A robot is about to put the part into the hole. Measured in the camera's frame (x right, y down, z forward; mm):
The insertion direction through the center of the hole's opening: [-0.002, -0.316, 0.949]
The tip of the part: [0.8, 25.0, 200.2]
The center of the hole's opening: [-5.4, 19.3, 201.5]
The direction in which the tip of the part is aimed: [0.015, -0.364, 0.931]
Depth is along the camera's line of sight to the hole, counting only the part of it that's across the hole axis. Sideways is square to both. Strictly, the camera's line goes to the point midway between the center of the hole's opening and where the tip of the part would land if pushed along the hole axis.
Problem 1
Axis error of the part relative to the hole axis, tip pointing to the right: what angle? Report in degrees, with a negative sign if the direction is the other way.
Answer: 1
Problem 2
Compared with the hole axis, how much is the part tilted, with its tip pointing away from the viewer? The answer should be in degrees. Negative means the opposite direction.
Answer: -3
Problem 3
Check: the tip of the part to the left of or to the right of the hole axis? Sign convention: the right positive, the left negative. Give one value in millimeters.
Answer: 6.3
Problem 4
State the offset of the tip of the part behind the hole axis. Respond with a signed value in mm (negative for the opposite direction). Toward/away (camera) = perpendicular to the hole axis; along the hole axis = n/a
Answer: 4.9
